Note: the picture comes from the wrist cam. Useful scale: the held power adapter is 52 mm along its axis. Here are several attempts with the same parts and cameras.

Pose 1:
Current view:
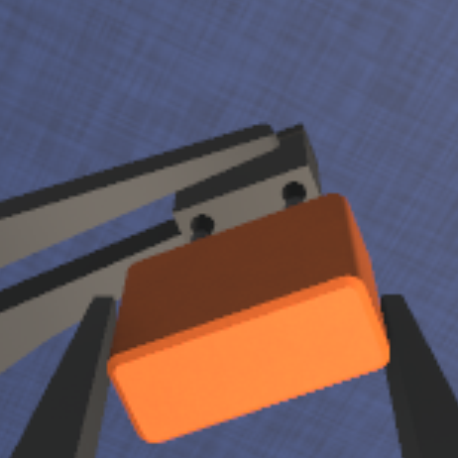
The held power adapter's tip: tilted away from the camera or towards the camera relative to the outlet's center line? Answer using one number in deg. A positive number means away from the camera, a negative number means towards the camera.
0
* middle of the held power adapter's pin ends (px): [248, 223]
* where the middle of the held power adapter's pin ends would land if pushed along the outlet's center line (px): [248, 209]
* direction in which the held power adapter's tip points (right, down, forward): [-0.01, -0.36, 0.93]
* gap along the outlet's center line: 6 mm

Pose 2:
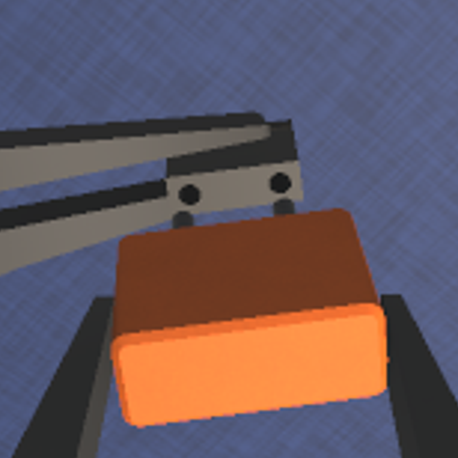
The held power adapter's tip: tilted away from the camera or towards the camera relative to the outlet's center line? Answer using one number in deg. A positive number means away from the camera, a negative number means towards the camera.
-2
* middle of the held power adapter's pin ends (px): [233, 213]
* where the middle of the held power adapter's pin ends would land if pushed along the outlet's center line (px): [231, 163]
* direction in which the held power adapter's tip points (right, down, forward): [-0.07, -0.41, 0.91]
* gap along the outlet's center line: 24 mm

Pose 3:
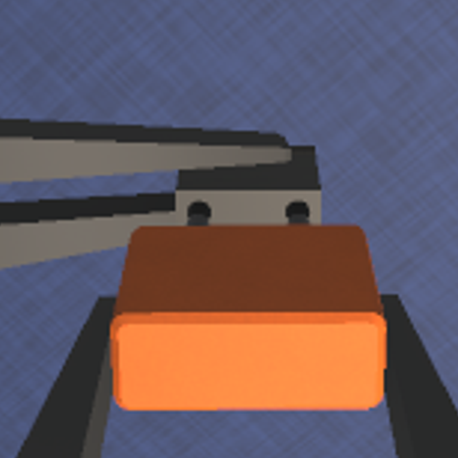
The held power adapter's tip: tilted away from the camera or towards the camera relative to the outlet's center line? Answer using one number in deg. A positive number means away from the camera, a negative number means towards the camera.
0
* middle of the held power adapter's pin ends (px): [248, 223]
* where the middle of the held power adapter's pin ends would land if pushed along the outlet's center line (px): [248, 212]
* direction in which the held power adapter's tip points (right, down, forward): [-0.01, -0.36, 0.93]
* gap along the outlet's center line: 5 mm

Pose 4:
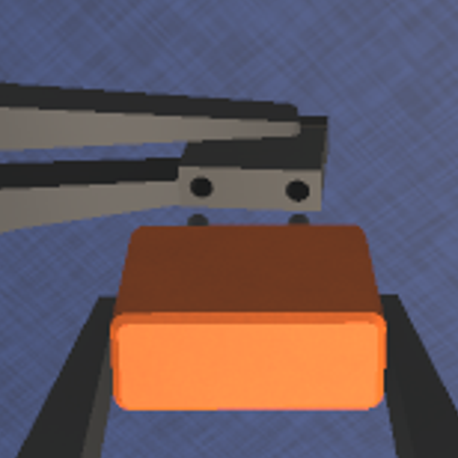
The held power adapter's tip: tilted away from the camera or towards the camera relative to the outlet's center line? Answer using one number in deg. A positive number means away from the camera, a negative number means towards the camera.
8
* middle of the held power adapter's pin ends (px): [248, 223]
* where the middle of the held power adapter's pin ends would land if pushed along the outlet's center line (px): [254, 196]
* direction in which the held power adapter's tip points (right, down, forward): [-0.01, -0.36, 0.93]
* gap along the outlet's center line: 11 mm

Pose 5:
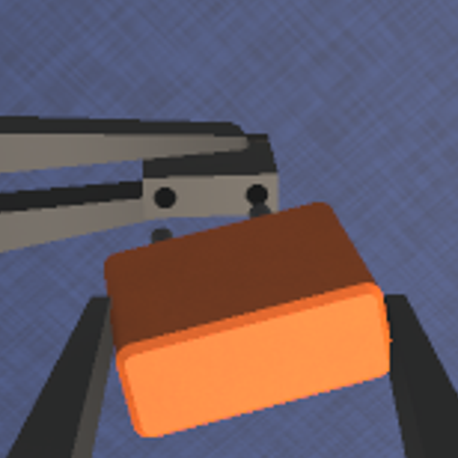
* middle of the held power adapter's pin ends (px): [210, 224]
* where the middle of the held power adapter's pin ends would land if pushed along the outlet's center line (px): [205, 180]
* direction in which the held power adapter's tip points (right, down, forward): [-0.18, -0.35, 0.92]
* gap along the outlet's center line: 22 mm

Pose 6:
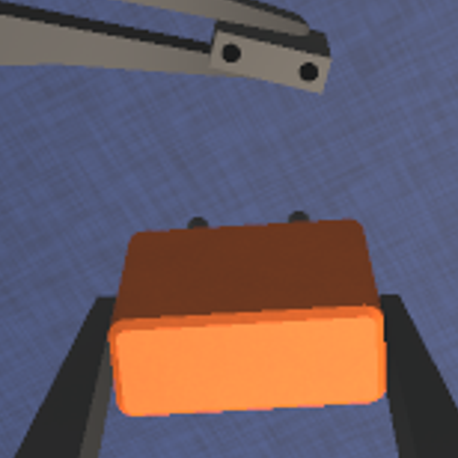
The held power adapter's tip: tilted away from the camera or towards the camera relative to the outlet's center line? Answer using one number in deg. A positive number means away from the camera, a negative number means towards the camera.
0
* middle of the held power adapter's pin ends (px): [248, 223]
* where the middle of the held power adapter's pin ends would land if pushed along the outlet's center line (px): [247, 113]
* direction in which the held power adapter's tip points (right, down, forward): [-0.01, -0.36, 0.93]
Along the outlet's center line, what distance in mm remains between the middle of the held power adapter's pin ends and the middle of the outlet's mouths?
Unclear at this size: about 58 to 87 mm. A closer look would help.
